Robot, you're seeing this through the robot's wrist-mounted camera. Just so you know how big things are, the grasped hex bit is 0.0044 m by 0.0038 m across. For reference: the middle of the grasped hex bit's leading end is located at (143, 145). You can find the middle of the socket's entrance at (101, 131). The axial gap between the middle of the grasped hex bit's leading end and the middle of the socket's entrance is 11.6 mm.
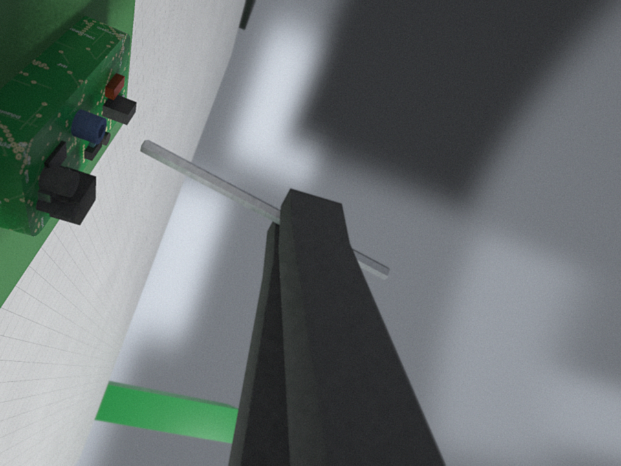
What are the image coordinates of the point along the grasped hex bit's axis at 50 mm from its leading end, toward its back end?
(294, 224)

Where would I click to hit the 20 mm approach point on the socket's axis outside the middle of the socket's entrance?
(172, 156)

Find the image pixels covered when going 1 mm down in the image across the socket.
3.5

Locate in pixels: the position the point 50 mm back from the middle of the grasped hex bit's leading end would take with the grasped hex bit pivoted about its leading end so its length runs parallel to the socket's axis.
(300, 201)

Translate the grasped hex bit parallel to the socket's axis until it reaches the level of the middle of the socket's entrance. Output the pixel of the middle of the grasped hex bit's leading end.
(101, 130)

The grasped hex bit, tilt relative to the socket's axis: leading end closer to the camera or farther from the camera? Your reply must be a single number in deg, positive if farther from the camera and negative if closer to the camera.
8

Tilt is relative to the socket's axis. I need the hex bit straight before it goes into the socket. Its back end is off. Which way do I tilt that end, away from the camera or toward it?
Away from the camera.

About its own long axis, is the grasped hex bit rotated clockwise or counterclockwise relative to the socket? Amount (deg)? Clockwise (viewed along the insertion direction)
Hard to tell from this view: probably between 27° clockwise and 4° counterclockwise. I'd look again from closer, or from another side.

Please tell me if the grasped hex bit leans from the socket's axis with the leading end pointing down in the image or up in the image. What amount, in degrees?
Up, 9°

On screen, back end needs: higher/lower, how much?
Higher, 9°
